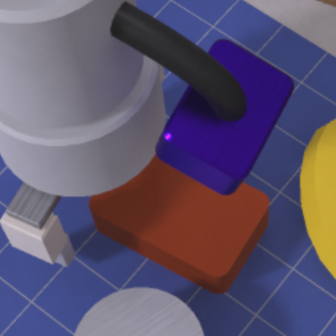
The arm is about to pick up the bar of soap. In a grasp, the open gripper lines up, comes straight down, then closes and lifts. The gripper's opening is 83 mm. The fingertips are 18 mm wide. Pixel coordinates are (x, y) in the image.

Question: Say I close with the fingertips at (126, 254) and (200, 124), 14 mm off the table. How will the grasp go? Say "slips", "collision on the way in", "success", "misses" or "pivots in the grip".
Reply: success
